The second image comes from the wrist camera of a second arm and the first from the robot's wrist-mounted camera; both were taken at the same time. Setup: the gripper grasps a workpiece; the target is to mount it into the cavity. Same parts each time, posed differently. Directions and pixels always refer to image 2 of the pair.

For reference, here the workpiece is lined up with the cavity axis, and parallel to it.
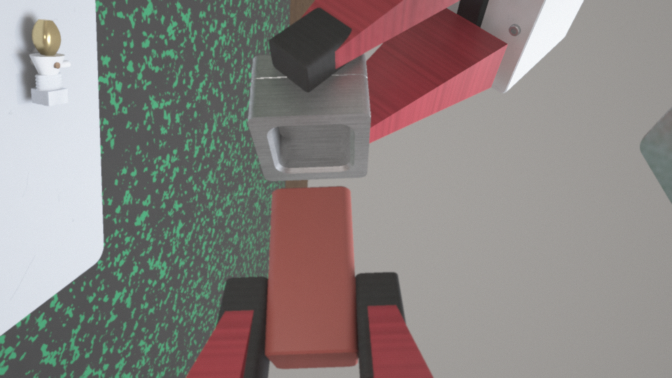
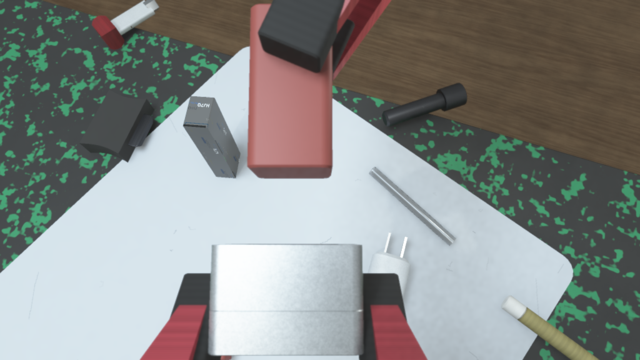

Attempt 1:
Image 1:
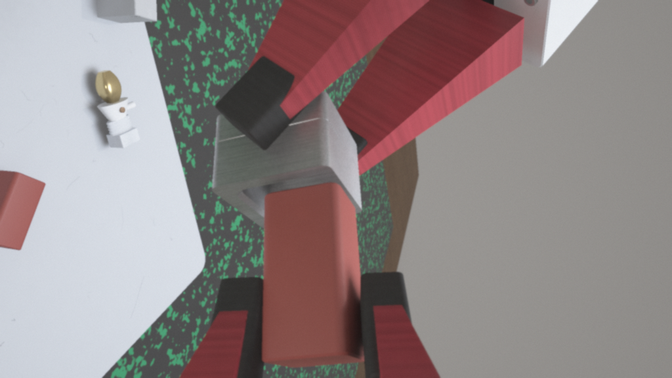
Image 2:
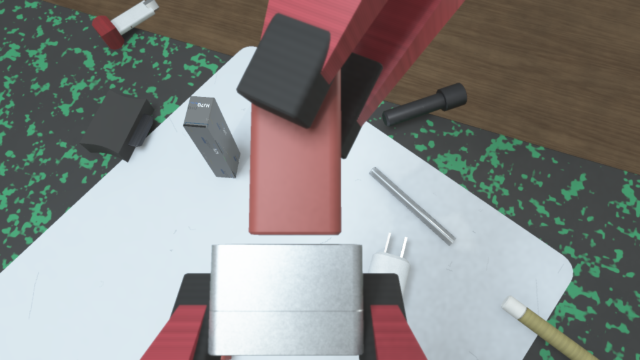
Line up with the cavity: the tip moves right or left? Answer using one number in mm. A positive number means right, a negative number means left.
-1.6
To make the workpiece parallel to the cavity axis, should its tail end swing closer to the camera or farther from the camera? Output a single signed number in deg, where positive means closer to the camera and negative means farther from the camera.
0
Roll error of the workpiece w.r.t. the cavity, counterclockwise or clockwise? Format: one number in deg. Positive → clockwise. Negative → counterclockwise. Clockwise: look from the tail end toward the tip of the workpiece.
+2
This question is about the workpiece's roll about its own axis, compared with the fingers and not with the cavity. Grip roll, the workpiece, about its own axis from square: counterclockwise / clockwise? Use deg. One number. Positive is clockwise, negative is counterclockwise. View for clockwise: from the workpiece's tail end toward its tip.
-15
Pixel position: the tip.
(297, 235)
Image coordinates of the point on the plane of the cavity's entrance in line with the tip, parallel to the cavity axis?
(297, 244)
